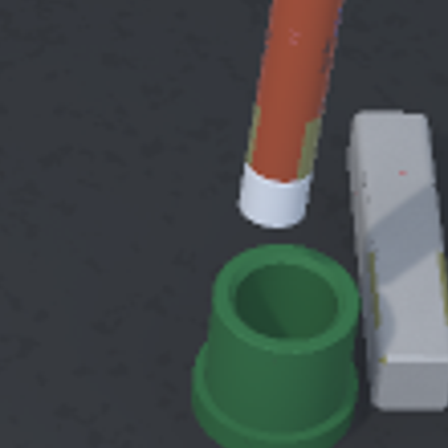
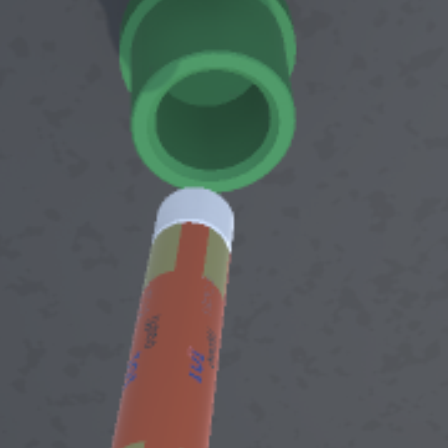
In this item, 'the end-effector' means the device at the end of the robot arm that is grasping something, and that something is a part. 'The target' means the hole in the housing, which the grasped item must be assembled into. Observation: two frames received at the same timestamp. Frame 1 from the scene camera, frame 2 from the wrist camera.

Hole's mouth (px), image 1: (287, 296)
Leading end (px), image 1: (271, 210)
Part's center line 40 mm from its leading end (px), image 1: (302, 32)
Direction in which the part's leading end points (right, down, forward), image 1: [-0.14, 0.82, 0.55]
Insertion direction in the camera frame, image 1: [-0.09, 0.75, 0.66]
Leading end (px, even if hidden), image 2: (196, 218)
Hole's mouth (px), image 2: (213, 126)
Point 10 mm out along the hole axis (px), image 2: (215, 159)
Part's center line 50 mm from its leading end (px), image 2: (165, 417)
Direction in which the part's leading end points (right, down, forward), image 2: [0.12, -0.64, 0.76]
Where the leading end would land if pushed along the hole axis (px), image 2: (191, 146)
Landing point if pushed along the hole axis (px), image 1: (261, 286)
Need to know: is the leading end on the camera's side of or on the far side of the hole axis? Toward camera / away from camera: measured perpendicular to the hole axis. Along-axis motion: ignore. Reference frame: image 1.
Far side
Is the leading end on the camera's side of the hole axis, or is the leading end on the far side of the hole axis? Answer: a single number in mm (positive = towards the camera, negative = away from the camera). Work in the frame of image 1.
-2
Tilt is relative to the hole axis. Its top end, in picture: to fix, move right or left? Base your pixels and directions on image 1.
left
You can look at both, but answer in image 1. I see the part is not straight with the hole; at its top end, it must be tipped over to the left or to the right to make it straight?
It must be tipped to the left.
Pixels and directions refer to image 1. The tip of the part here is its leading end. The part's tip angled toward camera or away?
toward
